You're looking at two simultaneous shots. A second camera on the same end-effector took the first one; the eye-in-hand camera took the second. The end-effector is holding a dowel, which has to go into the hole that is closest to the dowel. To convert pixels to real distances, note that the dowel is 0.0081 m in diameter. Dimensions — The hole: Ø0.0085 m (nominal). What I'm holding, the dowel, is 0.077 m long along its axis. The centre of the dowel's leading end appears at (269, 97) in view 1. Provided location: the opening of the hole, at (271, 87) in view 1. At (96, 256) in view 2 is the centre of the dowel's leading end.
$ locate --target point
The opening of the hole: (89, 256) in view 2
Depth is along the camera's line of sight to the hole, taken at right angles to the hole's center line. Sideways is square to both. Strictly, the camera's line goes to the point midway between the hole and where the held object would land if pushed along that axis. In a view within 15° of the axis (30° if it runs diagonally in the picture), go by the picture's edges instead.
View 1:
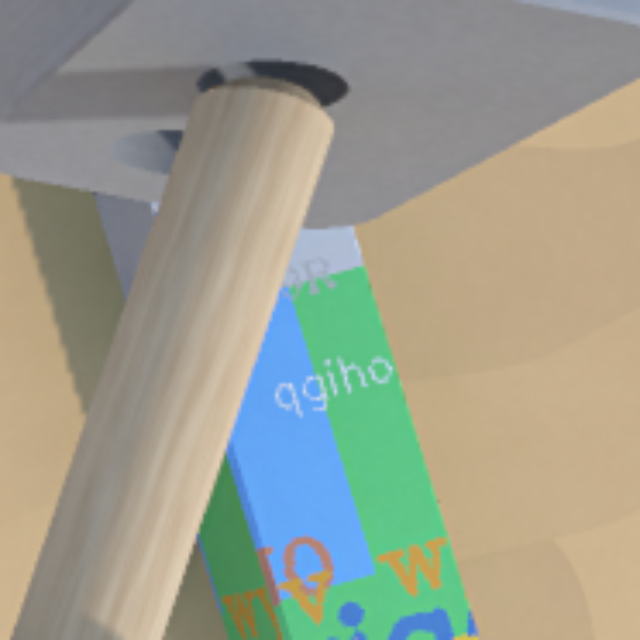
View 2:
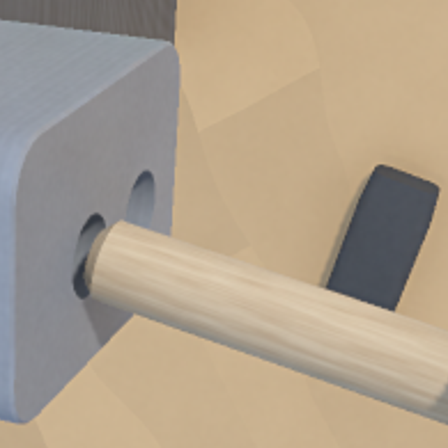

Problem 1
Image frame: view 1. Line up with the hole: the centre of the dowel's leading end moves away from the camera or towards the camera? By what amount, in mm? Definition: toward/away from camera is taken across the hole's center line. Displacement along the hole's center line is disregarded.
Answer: towards, 0.2 mm
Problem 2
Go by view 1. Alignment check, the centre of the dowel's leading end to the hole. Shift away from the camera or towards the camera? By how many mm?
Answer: towards, 0.2 mm
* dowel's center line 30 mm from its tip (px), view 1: (110, 564)
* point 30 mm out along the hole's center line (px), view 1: (193, 575)
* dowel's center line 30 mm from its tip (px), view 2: (397, 360)
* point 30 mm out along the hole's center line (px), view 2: (400, 314)
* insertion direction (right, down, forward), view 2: [-0.90, -0.21, 0.39]
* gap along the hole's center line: 0.6 mm
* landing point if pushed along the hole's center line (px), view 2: (90, 255)
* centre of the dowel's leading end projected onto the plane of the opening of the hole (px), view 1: (271, 88)
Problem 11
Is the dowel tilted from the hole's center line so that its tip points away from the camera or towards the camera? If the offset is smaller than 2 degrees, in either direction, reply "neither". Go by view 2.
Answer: towards
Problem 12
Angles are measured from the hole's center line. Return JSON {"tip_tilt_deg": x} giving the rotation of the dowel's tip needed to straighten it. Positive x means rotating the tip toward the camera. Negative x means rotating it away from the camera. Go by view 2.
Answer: {"tip_tilt_deg": -4}
